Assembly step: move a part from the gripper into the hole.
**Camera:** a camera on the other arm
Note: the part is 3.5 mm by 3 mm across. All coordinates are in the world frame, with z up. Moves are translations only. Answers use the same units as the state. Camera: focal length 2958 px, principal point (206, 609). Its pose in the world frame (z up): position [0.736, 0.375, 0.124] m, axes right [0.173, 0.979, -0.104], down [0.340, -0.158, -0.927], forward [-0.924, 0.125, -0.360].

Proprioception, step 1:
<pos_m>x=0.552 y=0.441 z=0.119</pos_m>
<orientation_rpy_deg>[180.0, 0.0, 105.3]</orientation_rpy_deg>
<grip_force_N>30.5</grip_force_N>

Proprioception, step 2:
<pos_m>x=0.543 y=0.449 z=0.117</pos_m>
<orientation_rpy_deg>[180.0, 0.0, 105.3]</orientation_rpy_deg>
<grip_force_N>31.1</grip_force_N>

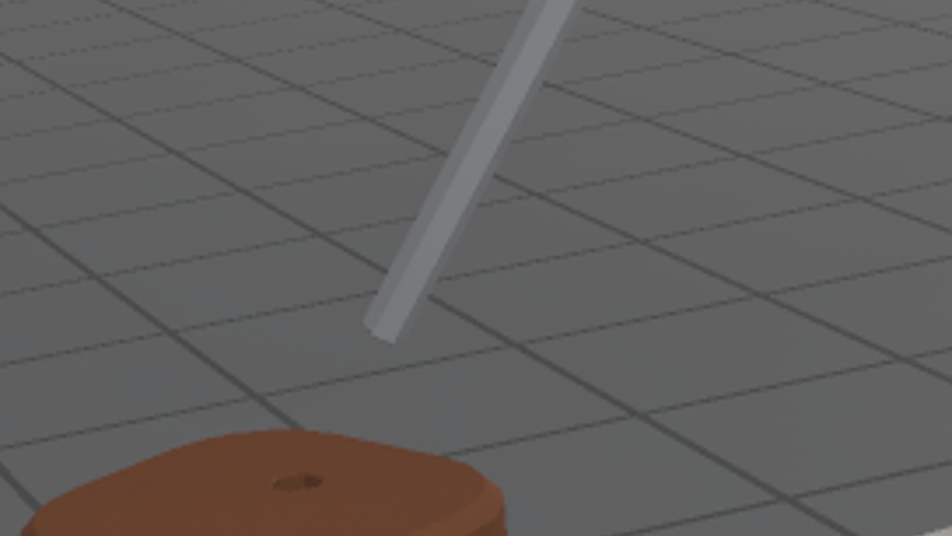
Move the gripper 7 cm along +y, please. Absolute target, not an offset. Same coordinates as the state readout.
x=0.543 y=0.519 z=0.117
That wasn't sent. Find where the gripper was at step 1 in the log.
x=0.552 y=0.441 z=0.119
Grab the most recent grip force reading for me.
31.1 N
